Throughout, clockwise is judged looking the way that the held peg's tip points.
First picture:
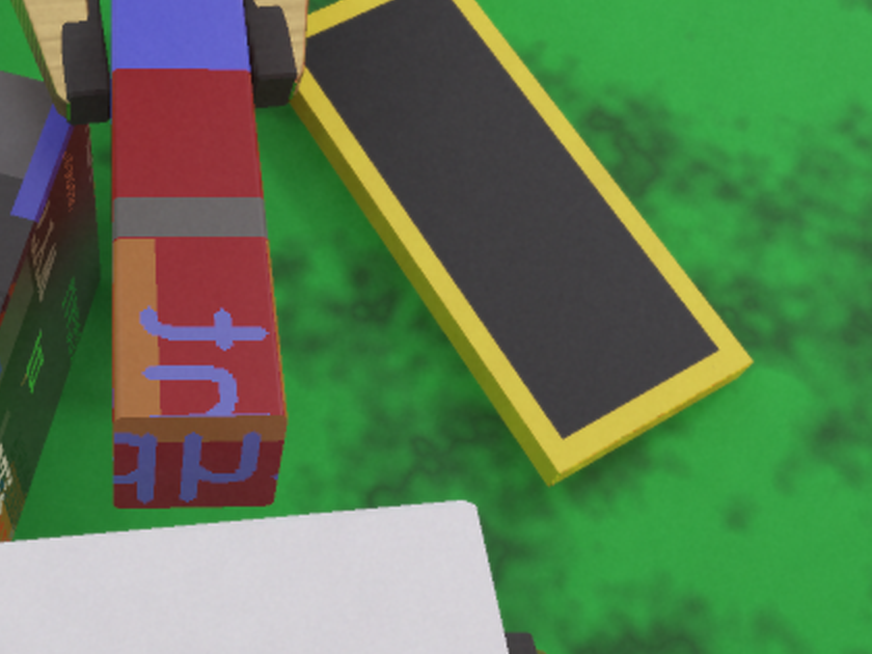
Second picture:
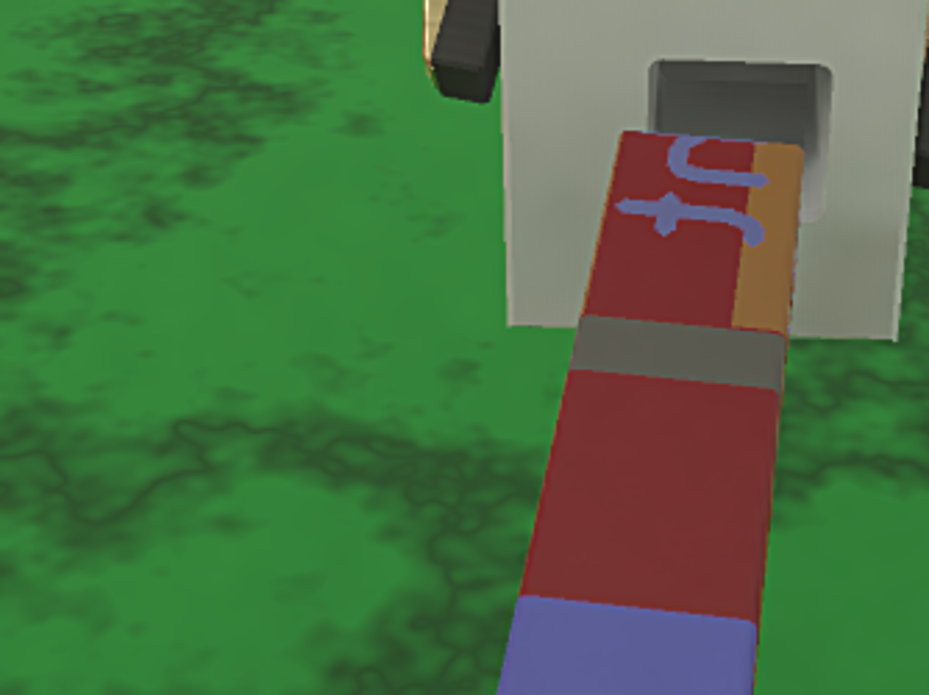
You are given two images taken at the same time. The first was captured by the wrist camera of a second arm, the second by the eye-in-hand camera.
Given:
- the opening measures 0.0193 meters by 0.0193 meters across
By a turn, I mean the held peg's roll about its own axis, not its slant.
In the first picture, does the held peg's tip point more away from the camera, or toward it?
toward

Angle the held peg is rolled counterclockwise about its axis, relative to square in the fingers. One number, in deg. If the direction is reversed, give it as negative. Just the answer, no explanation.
+1

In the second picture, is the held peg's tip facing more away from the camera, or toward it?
away
